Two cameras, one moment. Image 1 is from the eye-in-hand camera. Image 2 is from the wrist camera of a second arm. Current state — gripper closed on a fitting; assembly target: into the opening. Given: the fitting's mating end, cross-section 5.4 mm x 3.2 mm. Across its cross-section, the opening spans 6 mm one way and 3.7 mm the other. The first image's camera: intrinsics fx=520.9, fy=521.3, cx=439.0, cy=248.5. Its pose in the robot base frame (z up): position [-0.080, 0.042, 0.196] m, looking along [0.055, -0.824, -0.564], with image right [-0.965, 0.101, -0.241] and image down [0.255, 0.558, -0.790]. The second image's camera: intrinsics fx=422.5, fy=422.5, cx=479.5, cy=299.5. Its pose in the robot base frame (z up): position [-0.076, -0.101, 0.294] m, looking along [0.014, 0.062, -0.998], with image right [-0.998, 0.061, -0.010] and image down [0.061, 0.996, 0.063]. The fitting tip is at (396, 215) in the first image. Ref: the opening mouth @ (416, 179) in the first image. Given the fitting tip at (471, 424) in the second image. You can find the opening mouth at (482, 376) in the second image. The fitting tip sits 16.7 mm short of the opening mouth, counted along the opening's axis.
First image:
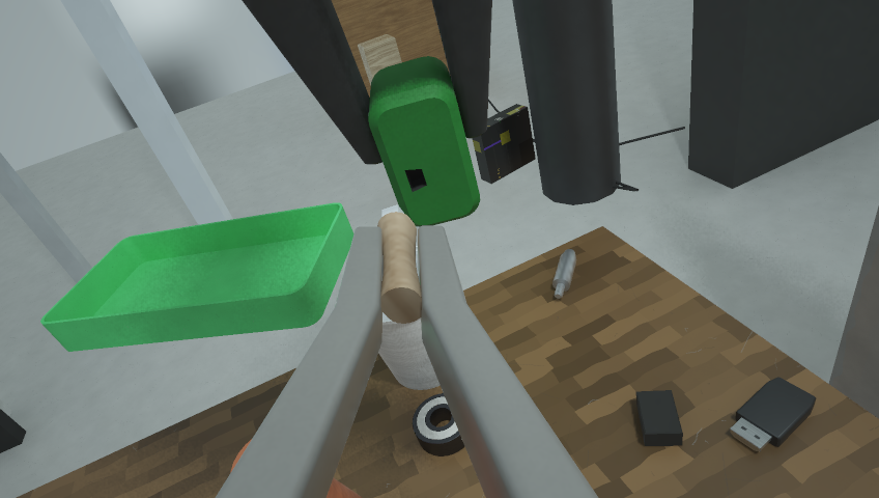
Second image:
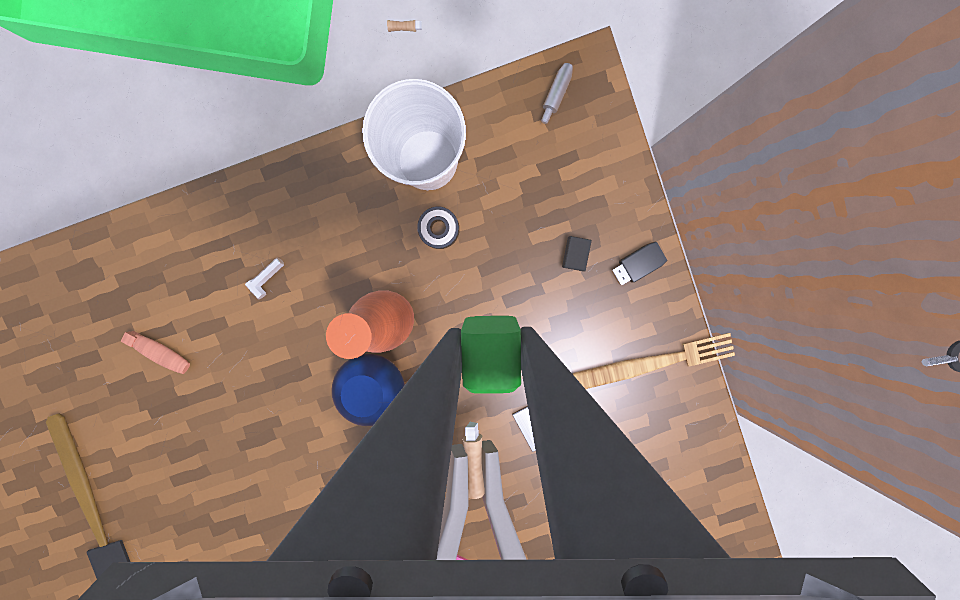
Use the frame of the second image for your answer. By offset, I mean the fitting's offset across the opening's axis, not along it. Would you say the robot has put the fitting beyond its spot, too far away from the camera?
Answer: No
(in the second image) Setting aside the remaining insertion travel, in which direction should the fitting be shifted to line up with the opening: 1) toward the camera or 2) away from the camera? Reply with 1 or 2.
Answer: 2
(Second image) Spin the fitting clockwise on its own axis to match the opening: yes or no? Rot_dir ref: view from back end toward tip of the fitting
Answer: yes
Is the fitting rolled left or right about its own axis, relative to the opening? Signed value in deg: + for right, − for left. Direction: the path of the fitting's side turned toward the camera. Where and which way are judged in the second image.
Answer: -15
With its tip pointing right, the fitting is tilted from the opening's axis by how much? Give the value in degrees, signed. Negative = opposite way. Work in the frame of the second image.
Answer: -2
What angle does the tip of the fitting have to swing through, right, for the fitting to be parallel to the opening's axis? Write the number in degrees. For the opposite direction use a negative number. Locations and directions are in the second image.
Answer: 2
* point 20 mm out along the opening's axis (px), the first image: (420, 231)
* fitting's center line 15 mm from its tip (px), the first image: (399, 262)
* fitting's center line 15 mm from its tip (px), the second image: (474, 464)
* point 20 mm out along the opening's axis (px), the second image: (483, 429)
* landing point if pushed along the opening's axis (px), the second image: (470, 379)
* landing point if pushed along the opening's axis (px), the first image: (395, 172)
